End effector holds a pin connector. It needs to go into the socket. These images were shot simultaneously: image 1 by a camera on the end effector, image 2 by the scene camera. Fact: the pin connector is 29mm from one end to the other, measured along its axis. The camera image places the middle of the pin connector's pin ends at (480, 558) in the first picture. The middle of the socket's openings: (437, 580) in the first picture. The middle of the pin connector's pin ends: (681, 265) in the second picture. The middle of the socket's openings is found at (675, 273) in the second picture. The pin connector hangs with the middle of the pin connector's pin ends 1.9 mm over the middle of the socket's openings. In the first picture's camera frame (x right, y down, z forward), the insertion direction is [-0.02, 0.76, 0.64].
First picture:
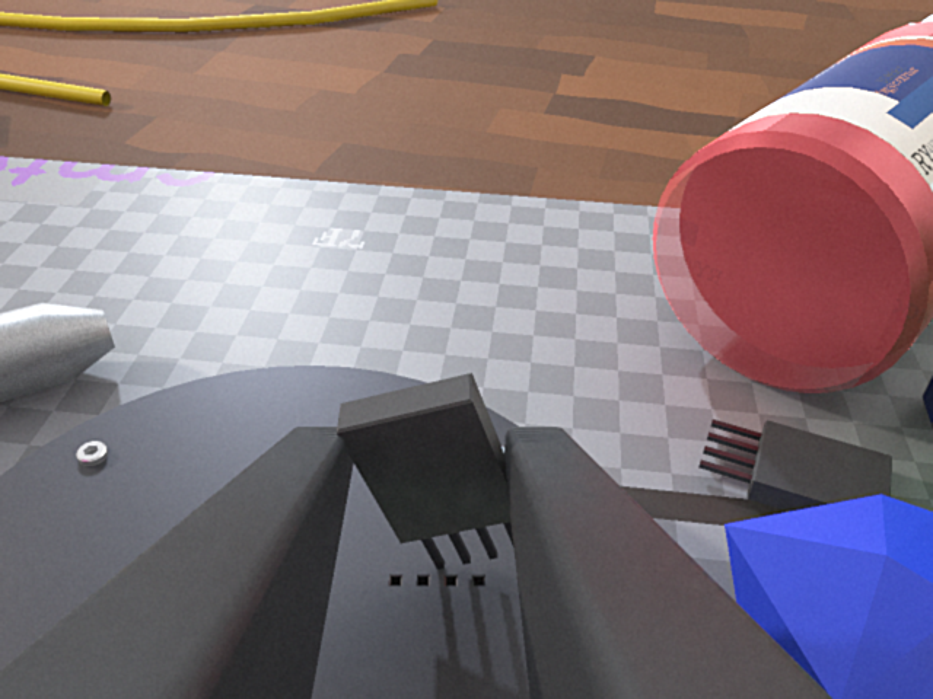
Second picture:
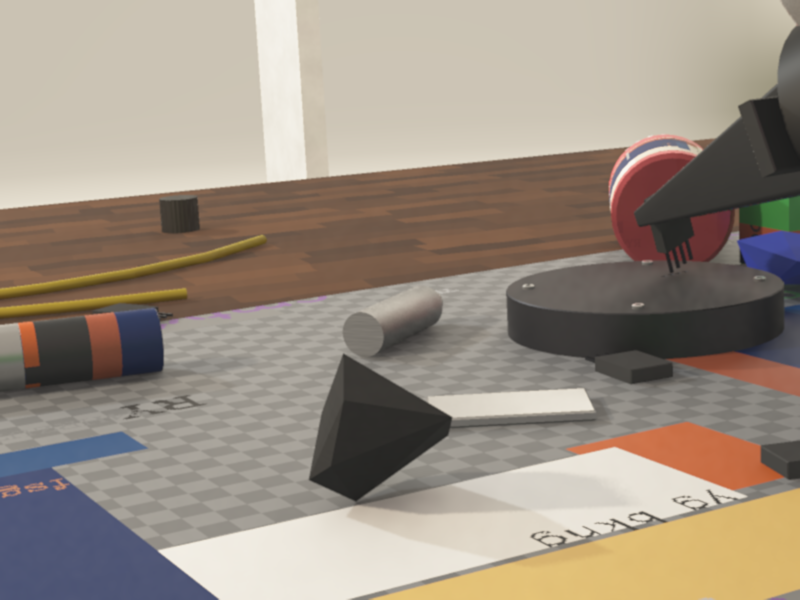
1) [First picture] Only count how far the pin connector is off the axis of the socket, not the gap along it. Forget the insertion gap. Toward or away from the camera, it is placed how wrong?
Too far away from the camera
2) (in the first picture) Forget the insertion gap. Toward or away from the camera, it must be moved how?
Toward the camera
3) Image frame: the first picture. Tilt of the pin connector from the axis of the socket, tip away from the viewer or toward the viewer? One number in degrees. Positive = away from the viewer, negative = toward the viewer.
1
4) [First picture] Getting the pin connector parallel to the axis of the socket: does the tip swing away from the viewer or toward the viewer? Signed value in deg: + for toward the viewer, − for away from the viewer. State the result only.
1
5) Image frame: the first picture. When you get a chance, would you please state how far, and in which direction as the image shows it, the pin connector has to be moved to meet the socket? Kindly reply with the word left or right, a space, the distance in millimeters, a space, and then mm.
left 5.4 mm
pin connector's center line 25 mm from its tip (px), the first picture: (416, 427)
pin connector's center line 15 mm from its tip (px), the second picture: (671, 227)
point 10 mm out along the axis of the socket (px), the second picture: (674, 245)
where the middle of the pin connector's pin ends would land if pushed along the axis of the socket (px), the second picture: (681, 271)
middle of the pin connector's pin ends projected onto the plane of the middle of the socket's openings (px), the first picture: (479, 567)
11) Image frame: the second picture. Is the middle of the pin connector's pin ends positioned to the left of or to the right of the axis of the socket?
right
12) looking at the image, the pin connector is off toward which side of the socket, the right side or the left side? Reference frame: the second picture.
the right side
